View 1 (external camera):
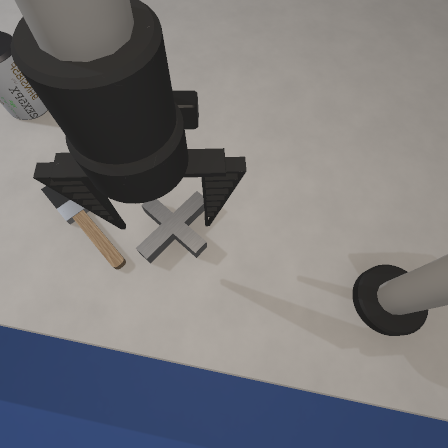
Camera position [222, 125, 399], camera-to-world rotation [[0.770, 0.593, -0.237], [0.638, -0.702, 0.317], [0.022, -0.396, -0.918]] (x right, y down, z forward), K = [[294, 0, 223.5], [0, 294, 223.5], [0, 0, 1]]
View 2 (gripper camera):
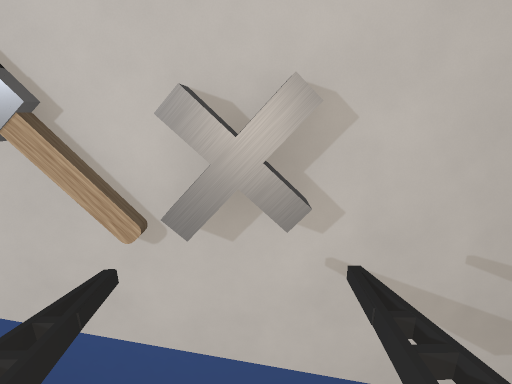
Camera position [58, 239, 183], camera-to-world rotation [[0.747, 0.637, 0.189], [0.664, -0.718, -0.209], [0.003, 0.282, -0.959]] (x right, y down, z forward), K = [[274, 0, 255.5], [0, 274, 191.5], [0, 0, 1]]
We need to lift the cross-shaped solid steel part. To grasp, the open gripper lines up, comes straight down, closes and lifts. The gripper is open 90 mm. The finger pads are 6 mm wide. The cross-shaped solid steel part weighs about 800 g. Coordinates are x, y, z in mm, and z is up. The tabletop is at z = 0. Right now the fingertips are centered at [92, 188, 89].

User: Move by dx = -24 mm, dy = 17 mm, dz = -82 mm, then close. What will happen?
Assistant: It's held firmly, and lifts cleanly.
